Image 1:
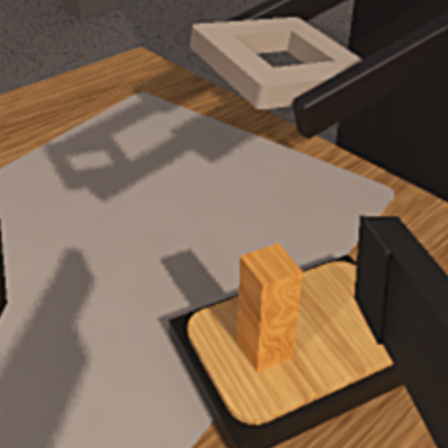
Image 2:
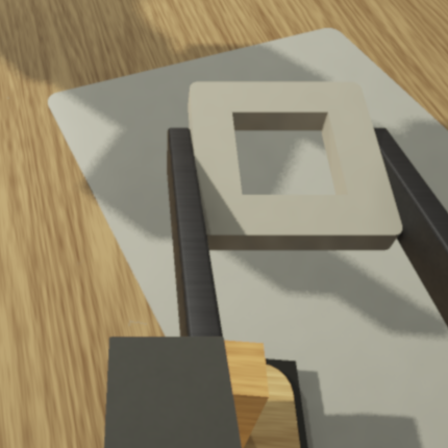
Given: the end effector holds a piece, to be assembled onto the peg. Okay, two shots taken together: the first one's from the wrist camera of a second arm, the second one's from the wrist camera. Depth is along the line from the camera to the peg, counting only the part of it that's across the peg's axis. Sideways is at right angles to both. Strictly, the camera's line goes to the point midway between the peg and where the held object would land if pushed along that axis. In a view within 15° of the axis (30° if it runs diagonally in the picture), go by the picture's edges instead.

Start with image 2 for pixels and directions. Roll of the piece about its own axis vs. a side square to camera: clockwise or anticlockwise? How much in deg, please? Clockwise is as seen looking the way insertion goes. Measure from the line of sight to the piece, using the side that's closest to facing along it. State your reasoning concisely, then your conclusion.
Across its leading end, its midline runs from (191, 169) to (370, 169)
Square to the camera, that would run from (196, 142) to (372, 198)
So it's rolled about 22° anticlockwise
Final answer: 22 degrees anticlockwise
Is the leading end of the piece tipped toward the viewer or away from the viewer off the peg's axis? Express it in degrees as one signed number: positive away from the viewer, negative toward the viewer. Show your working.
If it were straight, the piece would be seen about 44° from end-on
It's seen about 36° from end-on
Its tail end leans 44 - 36 = 8° toward the viewer, so its leading end points away from the viewer
Final answer: 8
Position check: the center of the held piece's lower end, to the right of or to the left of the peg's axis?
left
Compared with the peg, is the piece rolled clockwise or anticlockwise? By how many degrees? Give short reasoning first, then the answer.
Across its leading end, its midline runs from (191, 169) to (370, 169)
Matched to the peg, that would run from (191, 165) to (371, 173)
So it's rolled about 3° anticlockwise
Final answer: 3 degrees anticlockwise
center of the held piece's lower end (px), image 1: (277, 69)
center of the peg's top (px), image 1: (270, 263)
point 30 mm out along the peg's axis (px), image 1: (275, 200)
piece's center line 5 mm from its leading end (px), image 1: (281, 54)
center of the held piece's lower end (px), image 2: (281, 169)
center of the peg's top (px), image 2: (238, 367)
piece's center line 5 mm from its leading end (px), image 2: (285, 156)
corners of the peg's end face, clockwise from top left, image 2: (210, 339), (263, 343), (269, 396), (212, 392)
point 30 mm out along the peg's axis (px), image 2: (257, 318)
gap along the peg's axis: 85.5 mm
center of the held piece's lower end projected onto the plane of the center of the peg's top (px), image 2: (221, 347)
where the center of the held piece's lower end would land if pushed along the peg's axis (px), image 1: (263, 277)
